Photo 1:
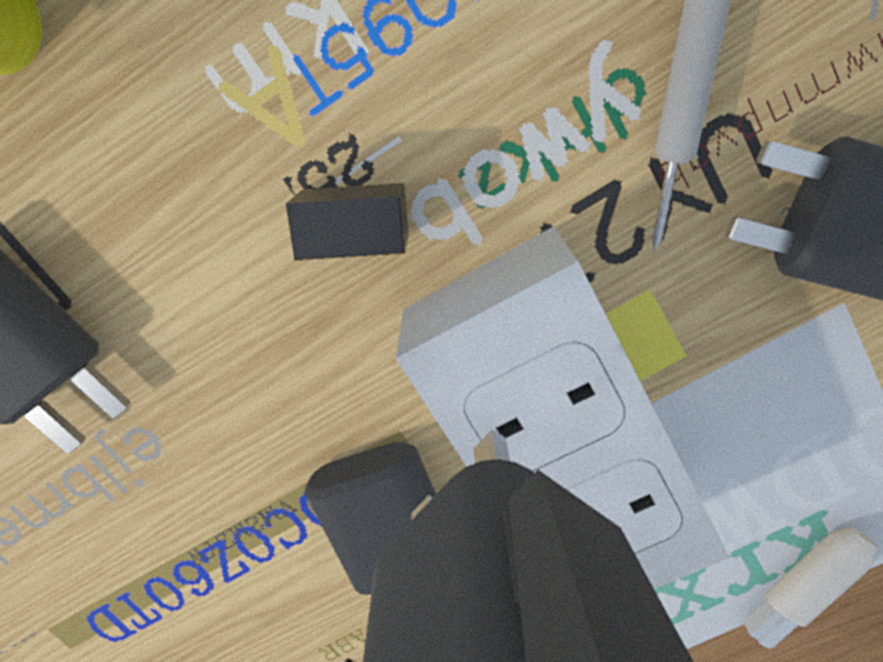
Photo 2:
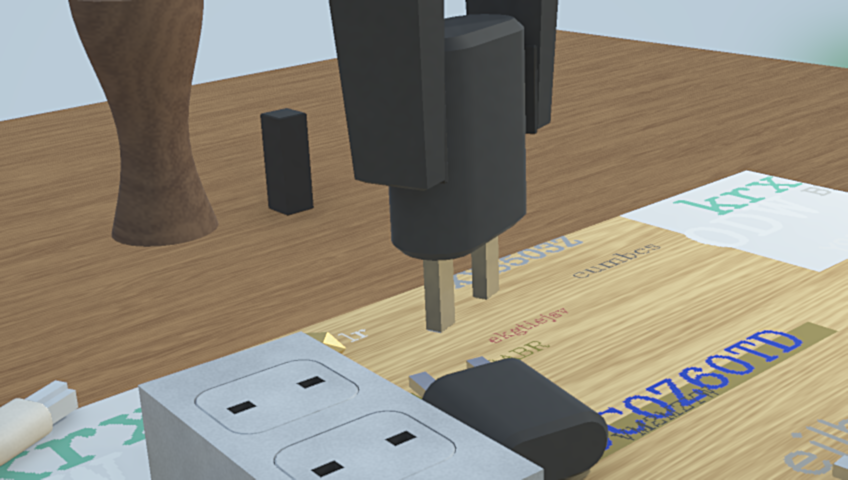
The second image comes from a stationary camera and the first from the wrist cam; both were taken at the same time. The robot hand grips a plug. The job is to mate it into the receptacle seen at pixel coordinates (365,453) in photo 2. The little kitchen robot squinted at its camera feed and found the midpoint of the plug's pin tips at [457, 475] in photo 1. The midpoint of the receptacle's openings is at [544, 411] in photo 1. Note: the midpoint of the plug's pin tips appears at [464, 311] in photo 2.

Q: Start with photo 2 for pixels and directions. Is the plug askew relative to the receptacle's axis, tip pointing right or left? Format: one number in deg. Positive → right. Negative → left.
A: 0.1

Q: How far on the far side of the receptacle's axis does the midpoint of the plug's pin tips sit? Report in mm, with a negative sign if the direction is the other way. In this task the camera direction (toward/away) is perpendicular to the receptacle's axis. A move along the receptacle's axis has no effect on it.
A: -1.7

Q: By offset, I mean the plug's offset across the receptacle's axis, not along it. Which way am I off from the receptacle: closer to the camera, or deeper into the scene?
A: Closer to the camera.

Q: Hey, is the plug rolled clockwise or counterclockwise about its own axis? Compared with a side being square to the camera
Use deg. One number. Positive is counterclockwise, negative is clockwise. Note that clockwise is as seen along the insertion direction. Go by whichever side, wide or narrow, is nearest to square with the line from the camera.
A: -29.4

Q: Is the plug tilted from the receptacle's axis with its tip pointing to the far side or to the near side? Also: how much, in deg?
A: near side, 1.0 deg

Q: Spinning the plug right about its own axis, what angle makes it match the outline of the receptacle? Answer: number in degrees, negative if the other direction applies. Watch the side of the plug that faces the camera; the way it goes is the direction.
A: -21.7

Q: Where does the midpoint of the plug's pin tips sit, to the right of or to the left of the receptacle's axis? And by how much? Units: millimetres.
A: right, 25.4 mm

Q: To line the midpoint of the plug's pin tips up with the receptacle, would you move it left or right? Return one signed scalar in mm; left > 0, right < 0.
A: 25.4
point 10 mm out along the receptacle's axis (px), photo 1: [550, 429]
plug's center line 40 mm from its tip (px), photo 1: [463, 617]
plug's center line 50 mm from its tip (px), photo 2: [456, 100]
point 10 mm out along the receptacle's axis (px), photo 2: [362, 417]
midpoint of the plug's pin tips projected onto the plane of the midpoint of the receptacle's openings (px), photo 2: [468, 451]
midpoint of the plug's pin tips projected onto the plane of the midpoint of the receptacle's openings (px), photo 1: [454, 397]

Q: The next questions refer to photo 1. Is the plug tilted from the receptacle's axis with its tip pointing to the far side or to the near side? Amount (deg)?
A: near side, 1.0 deg
